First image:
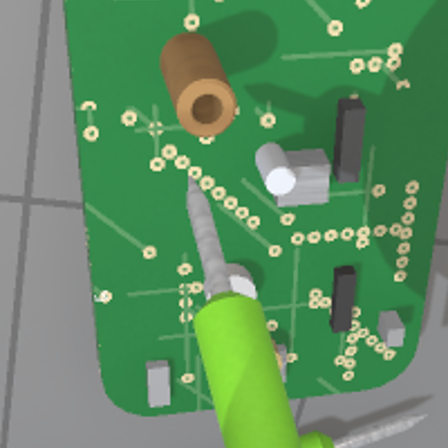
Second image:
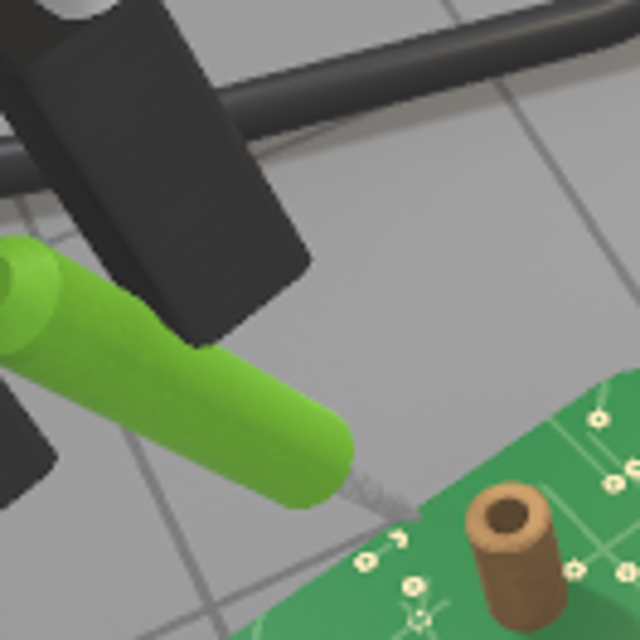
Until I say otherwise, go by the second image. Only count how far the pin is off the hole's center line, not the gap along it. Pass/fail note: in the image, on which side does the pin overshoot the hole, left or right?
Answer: Left

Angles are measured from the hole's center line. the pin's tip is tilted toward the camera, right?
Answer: no

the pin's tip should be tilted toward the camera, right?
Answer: yes

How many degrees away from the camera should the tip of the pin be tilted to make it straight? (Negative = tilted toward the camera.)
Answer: -13.0°

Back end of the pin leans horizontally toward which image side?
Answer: Left
